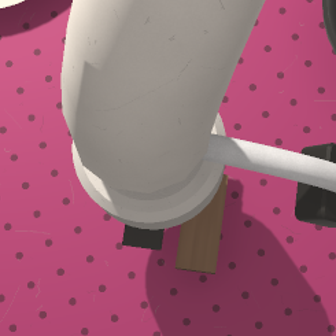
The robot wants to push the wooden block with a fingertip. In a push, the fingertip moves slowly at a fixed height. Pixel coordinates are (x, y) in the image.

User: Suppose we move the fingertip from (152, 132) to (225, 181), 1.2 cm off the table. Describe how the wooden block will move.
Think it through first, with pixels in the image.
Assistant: In the image, it goes mostly right.
The center of mass is at (202, 222).
The push's line passes above the center of mass.
Pushing right, above the center of mass, turns it clockwise.
Answer: It slides, and turns clockwise by about 30° (seen from above).
